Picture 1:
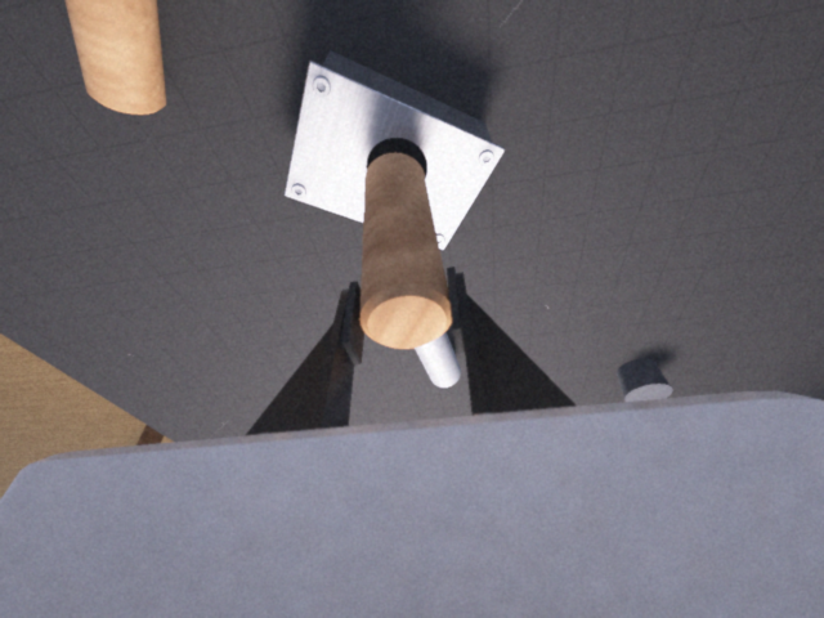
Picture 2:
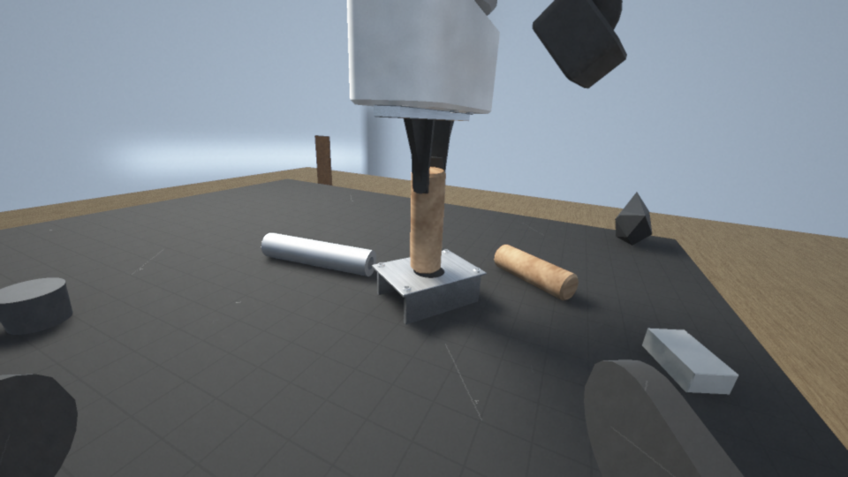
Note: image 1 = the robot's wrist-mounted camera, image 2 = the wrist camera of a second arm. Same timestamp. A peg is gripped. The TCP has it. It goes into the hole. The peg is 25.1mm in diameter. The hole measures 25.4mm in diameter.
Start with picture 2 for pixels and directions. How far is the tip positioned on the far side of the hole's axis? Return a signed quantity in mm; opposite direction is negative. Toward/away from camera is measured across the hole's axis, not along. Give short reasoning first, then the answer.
Picture 2: tip at [425, 266], hole at [429, 270]
Picture 1: tip at [394, 180], hole at [397, 168]
Let g be the gap along the axis, d the offset away from picture 2's camera, and s the offset to the right in picture 2
s ≈ -3.1 mm
In picture 2 it looks 3.0 mm out along the axis: 0.9 g + 0.44 d = 3.0
In picture 1 it looks -0.7 mm across the axis (right is positive): -0.79 d - 0.61 s = -0.7
Solving: g = 1.7 mm, d = 3.3 mm
Answer: +3.3
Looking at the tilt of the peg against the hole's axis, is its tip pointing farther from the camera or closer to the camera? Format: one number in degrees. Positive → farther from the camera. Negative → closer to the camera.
+4
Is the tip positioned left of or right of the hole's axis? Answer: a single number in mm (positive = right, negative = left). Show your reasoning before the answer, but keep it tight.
Tip at [425, 266], hole at [429, 270]
Gap along the axis ≈ 1.7 mm
Pushed straight in, it lands at [425, 268]
Its miss has a component of 3.8 px left
Scale that way ≈ 1.23 px/mm
Offset = 3.8 / 1.23 = 3.1 mm
Answer: -3.1
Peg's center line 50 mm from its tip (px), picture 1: [401, 256]
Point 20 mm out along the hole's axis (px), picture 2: [430, 247]
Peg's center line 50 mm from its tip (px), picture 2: [427, 209]
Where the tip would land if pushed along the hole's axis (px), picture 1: [395, 178]
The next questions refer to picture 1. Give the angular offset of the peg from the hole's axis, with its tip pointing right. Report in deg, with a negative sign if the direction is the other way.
-4
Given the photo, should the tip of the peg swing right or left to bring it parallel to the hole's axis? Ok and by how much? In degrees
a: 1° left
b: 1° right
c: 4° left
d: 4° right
d
